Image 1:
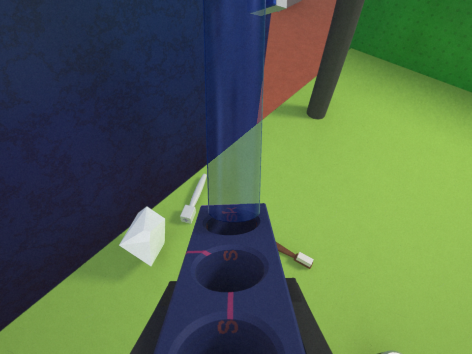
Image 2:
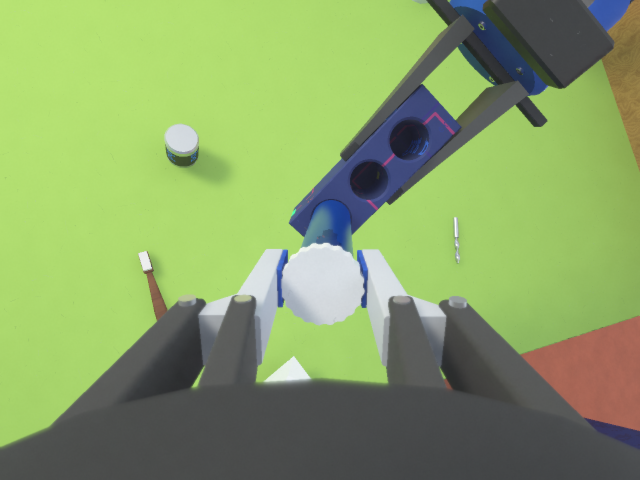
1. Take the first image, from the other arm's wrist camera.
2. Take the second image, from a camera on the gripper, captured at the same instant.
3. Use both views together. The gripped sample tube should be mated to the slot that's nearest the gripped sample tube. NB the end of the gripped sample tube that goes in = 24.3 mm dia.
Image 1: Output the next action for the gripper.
Tilt the gripped sample tube's rear end 2 degrees left, pivoting on its tip. Shift the gripped sample tube 1 mm left and 2 mm away from the camera. Then push it straight in.
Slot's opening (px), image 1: [231, 220]
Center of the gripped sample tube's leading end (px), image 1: [233, 212]
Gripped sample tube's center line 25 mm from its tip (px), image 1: [234, 161]
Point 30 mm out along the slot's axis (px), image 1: [228, 160]
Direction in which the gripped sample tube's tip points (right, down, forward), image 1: [0.00, 0.97, 0.26]
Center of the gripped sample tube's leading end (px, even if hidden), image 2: [331, 218]
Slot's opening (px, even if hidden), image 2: [331, 219]
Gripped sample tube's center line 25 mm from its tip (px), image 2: [330, 227]
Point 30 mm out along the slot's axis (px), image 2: [332, 231]
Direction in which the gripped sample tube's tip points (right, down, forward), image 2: [0.06, -0.28, 0.96]
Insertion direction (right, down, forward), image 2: [0.01, -0.28, 0.96]
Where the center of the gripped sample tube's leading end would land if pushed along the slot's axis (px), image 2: [331, 216]
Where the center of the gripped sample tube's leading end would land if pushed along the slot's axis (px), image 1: [234, 222]
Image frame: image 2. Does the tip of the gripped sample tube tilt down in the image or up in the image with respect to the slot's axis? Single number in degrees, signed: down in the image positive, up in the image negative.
0
